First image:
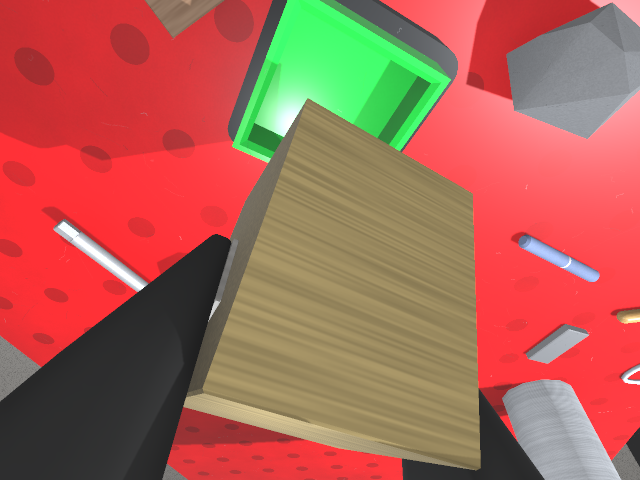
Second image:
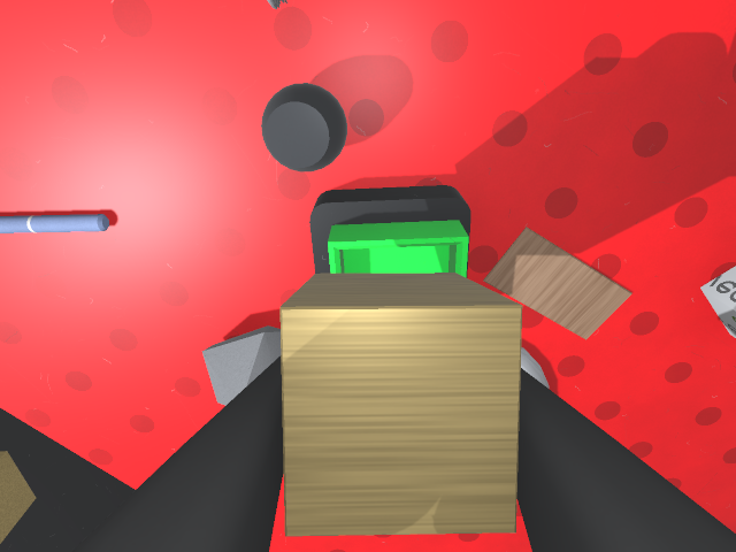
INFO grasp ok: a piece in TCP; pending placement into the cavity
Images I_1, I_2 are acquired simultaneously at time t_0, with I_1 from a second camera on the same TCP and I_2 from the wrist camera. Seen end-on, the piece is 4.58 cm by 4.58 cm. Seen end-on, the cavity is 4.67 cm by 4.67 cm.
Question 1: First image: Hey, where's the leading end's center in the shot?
(345, 196)
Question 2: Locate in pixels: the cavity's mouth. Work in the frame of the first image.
(334, 115)
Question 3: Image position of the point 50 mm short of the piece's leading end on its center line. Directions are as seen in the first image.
(304, 387)
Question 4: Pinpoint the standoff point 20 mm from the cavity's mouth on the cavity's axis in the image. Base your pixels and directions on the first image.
(334, 141)
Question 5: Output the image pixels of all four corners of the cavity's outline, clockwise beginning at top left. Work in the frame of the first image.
(300, 8), (432, 85), (358, 192), (246, 142)
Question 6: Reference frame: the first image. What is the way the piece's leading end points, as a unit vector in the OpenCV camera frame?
[0.20, -0.82, 0.54]
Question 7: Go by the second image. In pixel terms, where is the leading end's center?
(385, 341)
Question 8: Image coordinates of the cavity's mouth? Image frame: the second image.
(398, 300)
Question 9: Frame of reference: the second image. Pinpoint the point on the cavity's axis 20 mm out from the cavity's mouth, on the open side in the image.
(402, 327)
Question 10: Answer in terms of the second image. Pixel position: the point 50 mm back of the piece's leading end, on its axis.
(398, 406)
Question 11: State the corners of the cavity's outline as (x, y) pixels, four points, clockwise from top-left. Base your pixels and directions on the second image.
(338, 251), (457, 246), (452, 344), (346, 348)
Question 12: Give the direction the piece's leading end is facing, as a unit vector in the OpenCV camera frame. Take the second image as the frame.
[-0.02, -0.08, 1.00]
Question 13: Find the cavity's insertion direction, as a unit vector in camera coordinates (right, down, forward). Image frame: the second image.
[0.00, -0.42, 0.91]
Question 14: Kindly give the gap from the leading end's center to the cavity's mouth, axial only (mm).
36.6 mm
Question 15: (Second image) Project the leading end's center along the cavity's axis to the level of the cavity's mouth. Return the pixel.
(382, 288)
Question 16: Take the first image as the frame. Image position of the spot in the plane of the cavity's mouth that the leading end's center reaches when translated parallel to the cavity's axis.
(342, 138)
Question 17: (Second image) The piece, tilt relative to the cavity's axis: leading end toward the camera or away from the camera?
away
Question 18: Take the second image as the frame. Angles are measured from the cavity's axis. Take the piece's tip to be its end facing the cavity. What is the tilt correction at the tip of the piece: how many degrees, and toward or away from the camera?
20° toward the camera
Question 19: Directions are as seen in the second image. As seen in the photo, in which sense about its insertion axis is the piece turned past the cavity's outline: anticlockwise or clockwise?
clockwise
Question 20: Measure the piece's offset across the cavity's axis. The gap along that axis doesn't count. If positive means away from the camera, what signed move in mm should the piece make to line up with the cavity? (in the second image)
+6.4 mm
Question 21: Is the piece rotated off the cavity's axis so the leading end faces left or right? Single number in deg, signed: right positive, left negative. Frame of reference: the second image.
-3
